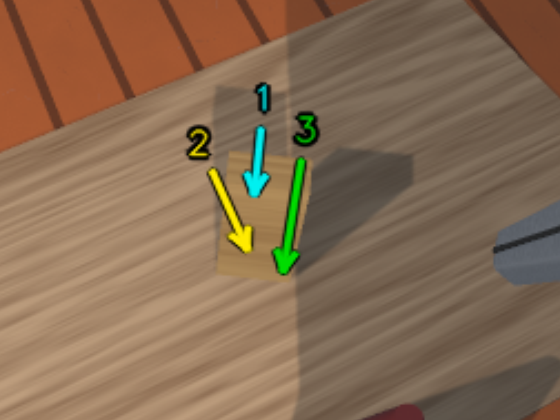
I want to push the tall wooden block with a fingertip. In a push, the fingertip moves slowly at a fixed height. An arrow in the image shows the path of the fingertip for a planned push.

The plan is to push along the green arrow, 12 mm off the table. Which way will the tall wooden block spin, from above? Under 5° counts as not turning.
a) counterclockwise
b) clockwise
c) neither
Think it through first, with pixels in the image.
The push goes from (301, 161) to (283, 270).
In the image, it goes mostly down.
The center of mass is at (261, 220). Projected to the push's height, it's at (256, 250).
The push's line passes right of the center of mass.
Pushing down, right of the center of mass, turns it clockwise.
Answer: b
